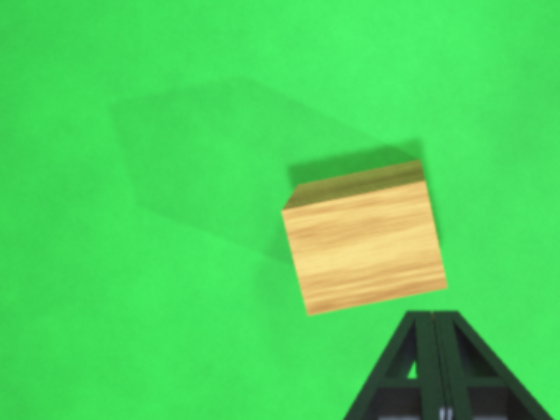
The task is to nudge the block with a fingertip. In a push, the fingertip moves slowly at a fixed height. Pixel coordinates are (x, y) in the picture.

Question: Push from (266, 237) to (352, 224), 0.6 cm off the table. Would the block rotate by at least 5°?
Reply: No.
